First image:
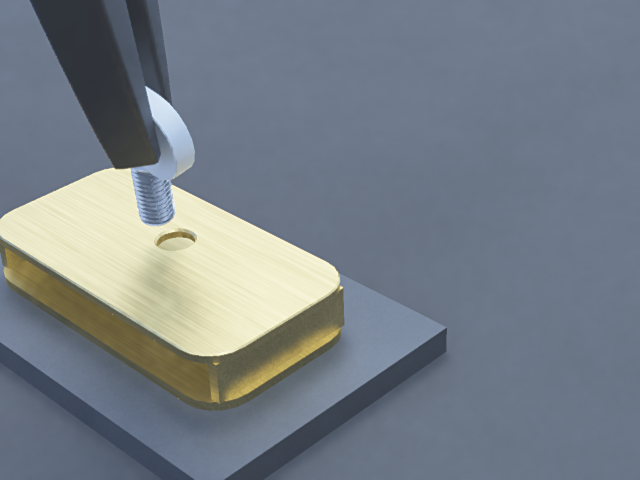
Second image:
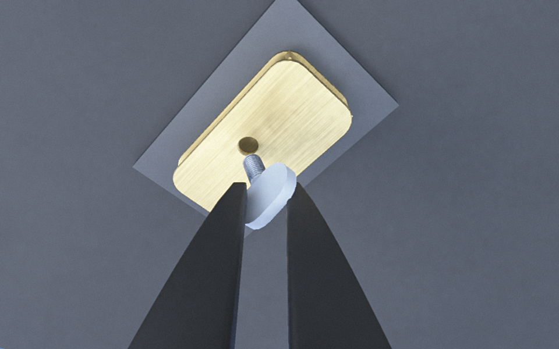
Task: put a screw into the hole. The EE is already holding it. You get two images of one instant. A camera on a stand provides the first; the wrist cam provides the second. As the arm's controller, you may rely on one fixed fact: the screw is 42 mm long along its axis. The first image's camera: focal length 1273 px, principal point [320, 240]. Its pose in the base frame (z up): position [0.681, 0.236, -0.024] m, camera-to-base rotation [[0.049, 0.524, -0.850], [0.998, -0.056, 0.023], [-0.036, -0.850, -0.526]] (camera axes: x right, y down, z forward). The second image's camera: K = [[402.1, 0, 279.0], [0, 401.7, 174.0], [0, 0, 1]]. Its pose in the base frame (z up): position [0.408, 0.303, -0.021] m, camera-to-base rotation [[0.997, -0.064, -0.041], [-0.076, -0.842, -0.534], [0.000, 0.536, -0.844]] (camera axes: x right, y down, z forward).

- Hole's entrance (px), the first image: [175, 239]
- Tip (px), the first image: [157, 214]
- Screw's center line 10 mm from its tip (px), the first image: [152, 187]
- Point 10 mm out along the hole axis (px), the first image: [172, 207]
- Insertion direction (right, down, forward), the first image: [0.04, 0.85, 0.53]
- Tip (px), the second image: [251, 161]
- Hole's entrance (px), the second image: [248, 146]
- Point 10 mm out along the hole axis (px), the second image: [247, 156]
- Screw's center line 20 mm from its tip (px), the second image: [260, 182]
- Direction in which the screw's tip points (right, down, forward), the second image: [-0.26, -0.50, 0.82]
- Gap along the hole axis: 9 mm
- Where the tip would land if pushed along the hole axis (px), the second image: [252, 152]
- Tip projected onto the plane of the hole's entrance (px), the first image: [161, 243]
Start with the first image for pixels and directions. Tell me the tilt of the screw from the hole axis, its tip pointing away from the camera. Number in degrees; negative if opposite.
15
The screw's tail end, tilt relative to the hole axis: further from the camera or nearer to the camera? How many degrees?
15 degrees nearer
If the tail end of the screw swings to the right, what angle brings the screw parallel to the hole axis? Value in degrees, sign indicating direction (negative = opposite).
2
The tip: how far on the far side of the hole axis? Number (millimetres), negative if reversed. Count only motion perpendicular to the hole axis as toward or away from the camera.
-1
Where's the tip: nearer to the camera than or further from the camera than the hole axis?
Nearer
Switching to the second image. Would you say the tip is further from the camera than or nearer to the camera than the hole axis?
Further
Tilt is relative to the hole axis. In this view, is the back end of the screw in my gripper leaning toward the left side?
No
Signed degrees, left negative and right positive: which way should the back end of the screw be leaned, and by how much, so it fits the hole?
-15°
